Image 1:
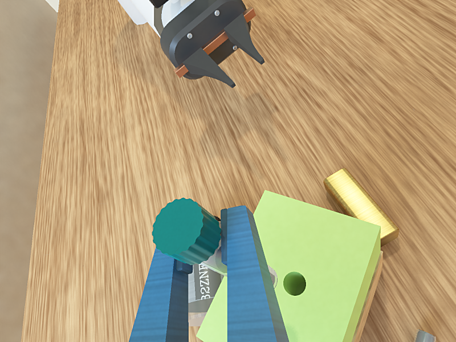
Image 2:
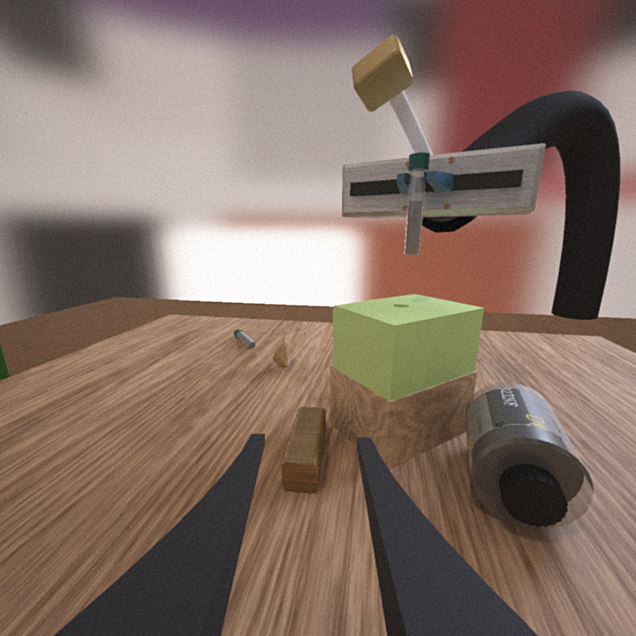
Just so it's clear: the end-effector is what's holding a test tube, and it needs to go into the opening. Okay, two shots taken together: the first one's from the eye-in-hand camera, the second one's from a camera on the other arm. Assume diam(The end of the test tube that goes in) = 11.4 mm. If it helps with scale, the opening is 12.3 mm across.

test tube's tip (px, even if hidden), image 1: (265, 279)
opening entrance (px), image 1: (294, 283)
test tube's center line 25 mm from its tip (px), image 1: (244, 266)
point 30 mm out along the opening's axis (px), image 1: (279, 271)
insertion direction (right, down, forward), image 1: [0.40, 0.47, 0.79]
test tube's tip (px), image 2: (411, 254)
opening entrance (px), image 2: (401, 305)
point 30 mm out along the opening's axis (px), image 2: (403, 267)
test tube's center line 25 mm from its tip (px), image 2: (414, 220)
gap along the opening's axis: 40 mm
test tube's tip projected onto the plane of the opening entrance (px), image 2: (407, 305)
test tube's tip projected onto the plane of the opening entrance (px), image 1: (287, 293)
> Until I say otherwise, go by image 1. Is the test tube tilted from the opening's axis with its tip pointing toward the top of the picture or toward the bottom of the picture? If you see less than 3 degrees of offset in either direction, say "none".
none
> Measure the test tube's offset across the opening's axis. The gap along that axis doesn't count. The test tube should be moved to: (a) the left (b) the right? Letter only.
b
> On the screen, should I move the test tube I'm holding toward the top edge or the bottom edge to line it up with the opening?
top
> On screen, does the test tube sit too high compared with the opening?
No
